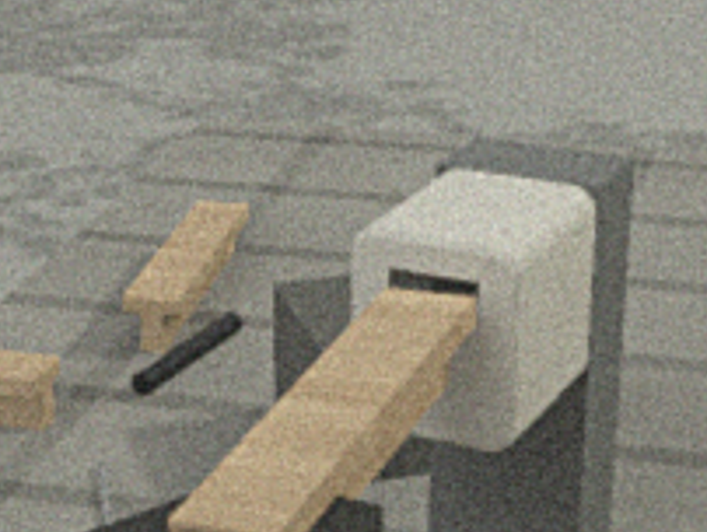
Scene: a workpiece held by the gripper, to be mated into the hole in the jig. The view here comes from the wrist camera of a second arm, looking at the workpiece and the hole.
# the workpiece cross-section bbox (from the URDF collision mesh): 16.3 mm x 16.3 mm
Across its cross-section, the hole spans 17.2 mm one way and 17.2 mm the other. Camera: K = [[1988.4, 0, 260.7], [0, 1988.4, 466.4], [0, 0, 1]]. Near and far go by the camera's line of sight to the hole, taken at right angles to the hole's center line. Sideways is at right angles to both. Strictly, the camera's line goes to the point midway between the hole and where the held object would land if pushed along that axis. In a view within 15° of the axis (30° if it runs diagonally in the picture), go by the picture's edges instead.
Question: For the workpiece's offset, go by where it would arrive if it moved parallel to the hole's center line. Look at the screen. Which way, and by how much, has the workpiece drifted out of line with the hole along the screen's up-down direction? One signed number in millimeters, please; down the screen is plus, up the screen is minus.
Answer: +2.0 mm
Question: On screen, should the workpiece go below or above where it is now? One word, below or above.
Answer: above
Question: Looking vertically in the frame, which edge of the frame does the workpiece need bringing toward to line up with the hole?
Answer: The top edge
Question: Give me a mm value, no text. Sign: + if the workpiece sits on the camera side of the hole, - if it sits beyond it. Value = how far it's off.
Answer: 1.2
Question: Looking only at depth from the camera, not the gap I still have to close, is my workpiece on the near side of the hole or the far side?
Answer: It's on the near side.
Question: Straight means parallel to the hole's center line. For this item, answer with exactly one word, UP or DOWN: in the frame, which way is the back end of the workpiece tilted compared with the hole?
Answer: DOWN
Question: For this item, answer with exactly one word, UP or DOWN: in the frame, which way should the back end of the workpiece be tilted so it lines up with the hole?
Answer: UP
